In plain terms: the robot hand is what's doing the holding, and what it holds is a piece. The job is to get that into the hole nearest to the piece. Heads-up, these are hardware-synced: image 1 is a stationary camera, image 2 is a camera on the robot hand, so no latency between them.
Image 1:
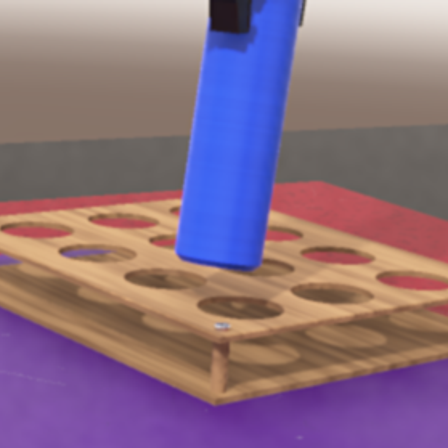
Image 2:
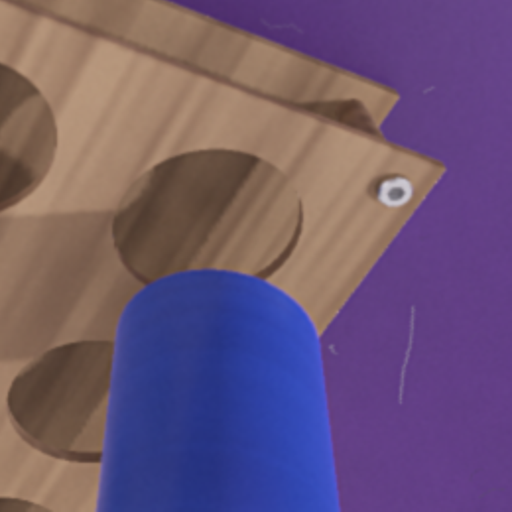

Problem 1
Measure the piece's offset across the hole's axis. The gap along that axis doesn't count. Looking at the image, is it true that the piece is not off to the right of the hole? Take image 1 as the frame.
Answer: Yes
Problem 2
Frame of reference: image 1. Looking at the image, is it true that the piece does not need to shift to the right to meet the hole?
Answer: No
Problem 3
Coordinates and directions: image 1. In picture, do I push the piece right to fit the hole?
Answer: Yes
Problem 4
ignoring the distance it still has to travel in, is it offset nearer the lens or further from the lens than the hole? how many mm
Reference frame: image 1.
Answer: further from the lens, 4.3 mm
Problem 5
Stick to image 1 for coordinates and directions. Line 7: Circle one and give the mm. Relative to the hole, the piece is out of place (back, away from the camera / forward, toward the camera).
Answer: Back, away from the camera, 4.3 mm
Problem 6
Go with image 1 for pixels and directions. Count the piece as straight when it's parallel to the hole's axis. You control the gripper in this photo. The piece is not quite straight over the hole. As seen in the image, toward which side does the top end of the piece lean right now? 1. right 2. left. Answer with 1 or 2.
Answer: 1
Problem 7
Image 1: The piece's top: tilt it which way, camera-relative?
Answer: Toward the camera.
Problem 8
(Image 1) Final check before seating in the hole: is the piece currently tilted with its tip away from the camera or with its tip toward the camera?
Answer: It is tilted with its tip 9° toward the camera.
